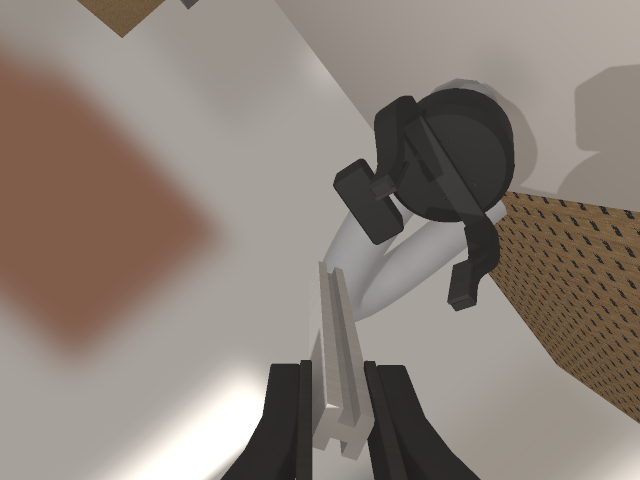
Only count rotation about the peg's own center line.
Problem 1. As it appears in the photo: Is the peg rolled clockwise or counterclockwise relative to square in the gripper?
Clockwise
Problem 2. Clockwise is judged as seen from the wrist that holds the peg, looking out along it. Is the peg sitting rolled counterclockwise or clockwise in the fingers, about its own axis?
Clockwise
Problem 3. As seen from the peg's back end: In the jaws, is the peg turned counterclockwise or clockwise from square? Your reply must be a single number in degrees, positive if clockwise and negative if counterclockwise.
+19.1
